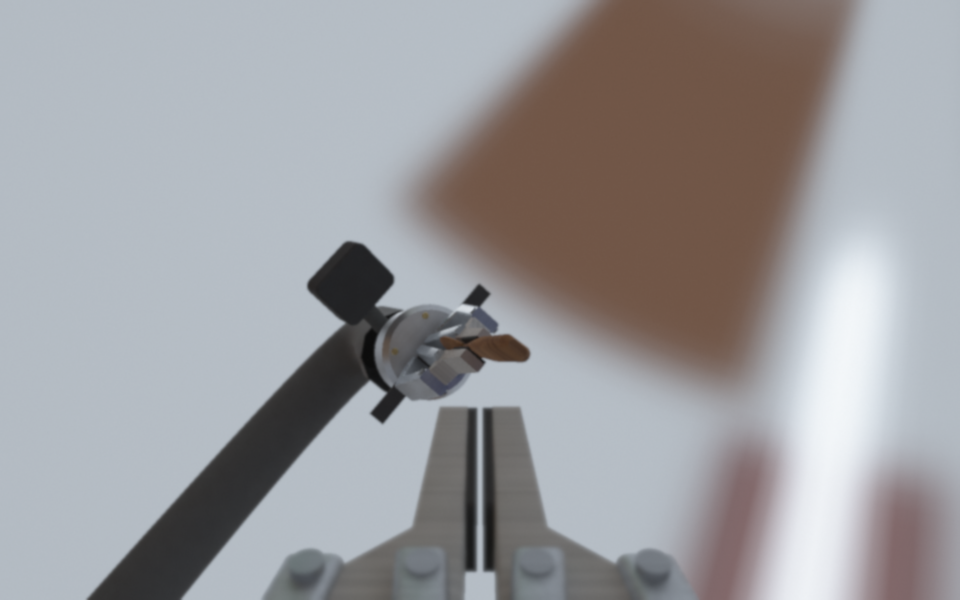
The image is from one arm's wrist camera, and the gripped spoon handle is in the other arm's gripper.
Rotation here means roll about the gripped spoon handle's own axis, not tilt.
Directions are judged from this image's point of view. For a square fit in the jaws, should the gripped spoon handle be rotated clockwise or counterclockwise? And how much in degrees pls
Clockwise, 5°
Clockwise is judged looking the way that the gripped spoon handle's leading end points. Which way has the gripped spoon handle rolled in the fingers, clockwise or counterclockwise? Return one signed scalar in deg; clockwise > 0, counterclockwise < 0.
5
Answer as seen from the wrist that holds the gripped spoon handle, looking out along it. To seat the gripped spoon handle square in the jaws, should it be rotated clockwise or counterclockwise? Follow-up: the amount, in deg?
Counterclockwise, 5°
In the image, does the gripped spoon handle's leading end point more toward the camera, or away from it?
Toward
